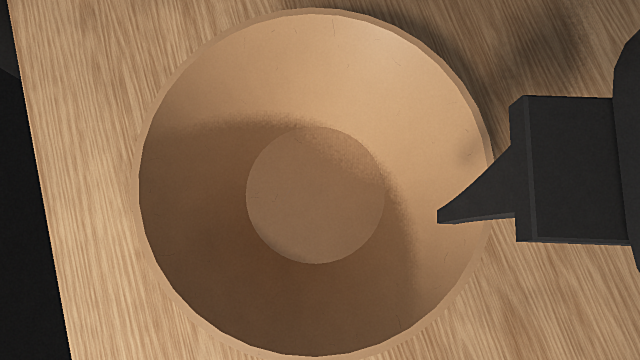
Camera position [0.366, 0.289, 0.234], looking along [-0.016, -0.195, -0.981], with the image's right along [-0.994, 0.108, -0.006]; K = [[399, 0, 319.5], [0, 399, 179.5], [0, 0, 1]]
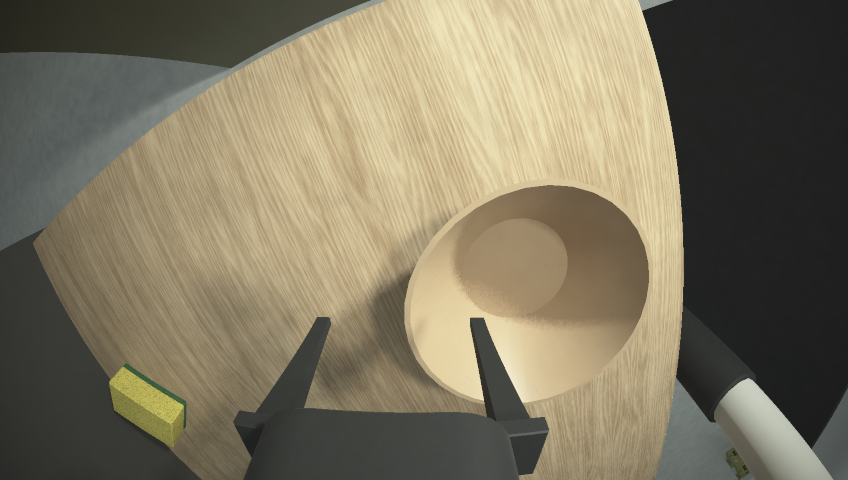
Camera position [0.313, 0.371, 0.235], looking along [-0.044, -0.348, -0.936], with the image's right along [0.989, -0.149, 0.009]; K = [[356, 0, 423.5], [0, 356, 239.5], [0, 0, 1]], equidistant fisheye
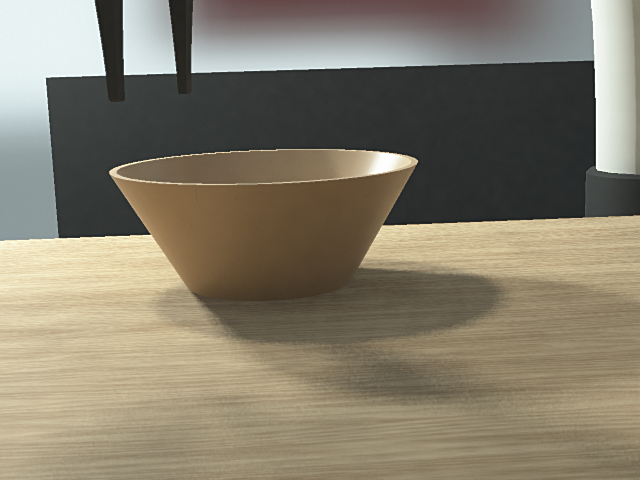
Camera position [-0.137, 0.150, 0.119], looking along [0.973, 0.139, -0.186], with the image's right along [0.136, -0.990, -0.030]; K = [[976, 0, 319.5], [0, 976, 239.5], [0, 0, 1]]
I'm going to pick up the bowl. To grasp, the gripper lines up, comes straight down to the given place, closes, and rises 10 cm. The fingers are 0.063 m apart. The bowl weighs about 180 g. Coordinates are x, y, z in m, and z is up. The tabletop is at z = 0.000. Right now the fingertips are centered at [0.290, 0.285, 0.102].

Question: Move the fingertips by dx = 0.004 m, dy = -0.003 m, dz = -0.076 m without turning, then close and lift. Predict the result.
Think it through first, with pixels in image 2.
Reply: Open fingertips: [364, 259] and [462, 258]
Their height above the table: 0.026 m
Way in: clear.
The fingers overlap it by 0.037 m from their tips.
Width at the pads: 0.029 m
Once gripped, the pads press on it about 20° from head-on.
Weight: about 180 g
Center of mass: [525, 285], 0.067 m horizontally from the middle of where it's gripped
That's more twist than the pads can resist.
Answer: It swings in the fingers, since they grip too far from its center of mass.
